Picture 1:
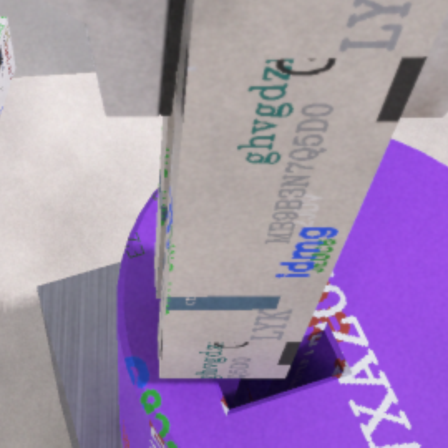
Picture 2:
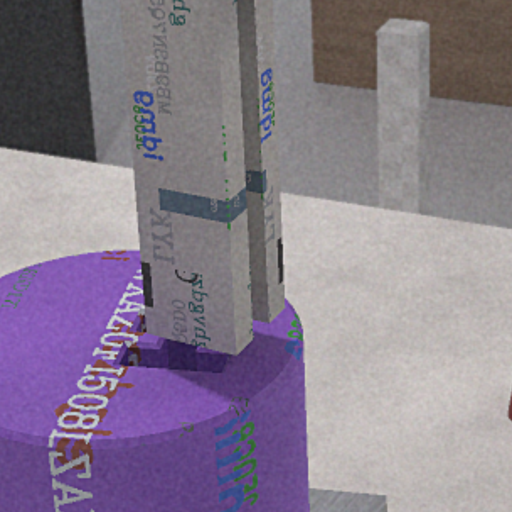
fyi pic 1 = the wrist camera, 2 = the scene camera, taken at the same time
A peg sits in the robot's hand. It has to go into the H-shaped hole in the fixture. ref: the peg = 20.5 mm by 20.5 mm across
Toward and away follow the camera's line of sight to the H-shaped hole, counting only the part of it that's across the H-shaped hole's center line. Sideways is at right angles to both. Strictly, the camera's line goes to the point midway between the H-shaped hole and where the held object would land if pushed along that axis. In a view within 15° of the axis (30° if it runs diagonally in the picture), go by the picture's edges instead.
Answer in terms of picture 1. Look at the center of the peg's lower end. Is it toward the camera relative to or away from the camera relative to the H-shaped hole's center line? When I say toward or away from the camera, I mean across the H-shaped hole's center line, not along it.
toward

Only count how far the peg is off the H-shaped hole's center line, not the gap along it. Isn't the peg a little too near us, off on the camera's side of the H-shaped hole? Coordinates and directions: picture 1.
Yes

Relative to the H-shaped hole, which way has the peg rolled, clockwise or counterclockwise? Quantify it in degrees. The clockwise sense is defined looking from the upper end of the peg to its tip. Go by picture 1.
clockwise, 17 degrees

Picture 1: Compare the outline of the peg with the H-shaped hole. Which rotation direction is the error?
Clockwise

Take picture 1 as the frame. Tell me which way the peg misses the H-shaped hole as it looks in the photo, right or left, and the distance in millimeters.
Left, 8.0 millimeters

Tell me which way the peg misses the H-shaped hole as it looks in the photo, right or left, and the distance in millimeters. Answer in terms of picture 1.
Left, 8.0 millimeters
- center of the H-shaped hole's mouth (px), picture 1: (262, 330)
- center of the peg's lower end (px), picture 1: (216, 317)
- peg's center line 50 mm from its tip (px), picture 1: (249, 165)
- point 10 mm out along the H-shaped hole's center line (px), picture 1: (269, 308)
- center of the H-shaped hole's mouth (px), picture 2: (180, 339)
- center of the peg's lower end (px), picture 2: (216, 320)
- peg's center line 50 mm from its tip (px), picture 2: (202, 91)
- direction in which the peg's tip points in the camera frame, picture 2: [0.11, 0.88, 0.47]
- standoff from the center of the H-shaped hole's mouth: 6.5 mm
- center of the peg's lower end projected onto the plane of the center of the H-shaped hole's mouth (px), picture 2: (217, 348)
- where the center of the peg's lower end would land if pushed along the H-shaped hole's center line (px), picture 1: (213, 331)
